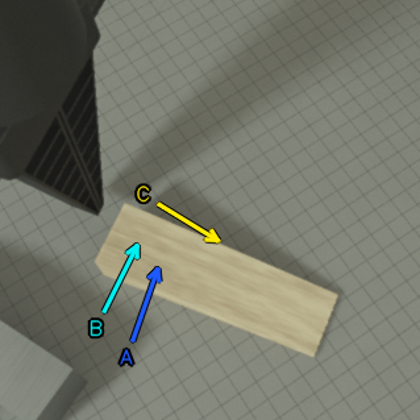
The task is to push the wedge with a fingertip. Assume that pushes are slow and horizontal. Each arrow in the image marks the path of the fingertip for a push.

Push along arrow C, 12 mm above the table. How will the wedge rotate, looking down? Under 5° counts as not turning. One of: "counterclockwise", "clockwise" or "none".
none
